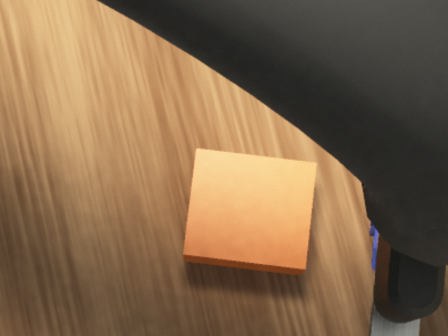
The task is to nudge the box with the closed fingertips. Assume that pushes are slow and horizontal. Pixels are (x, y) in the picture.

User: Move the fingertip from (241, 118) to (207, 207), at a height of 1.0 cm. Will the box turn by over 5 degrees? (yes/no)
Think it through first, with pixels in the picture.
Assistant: In the picture, it goes mostly down.
The center of mass is at (249, 212).
The push's line passes left of the center of mass.
Pushing down, left of the center of mass, turns it counterclockwise.
Answer: yes
